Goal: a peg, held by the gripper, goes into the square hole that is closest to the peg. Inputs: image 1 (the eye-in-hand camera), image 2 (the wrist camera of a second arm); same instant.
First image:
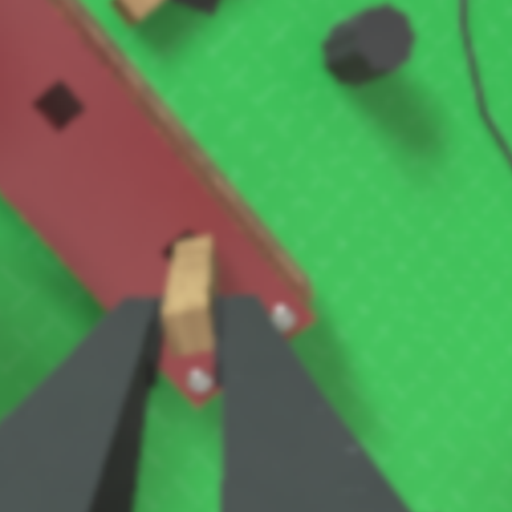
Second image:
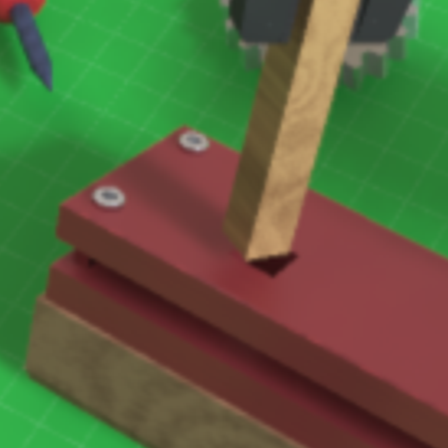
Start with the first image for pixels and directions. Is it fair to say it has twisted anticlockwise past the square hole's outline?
No

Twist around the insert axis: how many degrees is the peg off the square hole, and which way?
28°, clockwise

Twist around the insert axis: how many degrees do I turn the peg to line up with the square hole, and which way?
28°, counterclockwise

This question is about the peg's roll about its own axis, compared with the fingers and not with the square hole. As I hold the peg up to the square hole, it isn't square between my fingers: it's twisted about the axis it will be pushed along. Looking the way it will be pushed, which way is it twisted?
Counterclockwise

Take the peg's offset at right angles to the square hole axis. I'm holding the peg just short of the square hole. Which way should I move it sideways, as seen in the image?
Left.

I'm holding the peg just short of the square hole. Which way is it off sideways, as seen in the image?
Right.
